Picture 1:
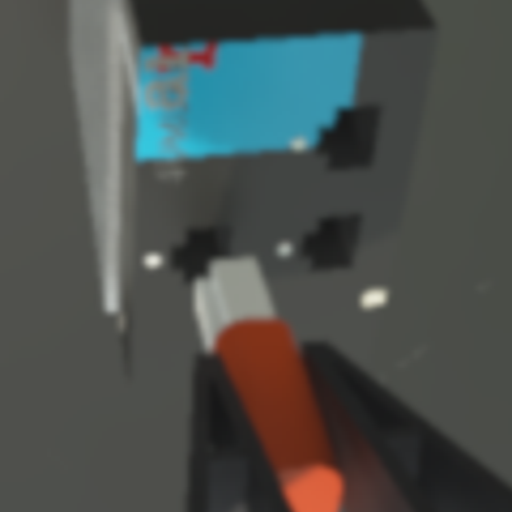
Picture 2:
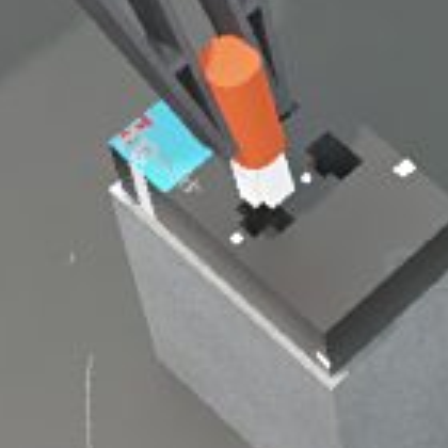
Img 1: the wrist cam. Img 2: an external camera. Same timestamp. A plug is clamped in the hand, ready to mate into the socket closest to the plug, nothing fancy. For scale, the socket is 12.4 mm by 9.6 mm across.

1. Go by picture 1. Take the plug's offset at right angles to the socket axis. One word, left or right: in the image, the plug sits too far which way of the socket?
right
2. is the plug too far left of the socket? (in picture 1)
no
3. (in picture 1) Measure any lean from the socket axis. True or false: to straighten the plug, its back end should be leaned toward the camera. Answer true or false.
false
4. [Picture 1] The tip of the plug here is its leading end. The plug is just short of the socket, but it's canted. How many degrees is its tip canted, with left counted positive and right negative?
+2°
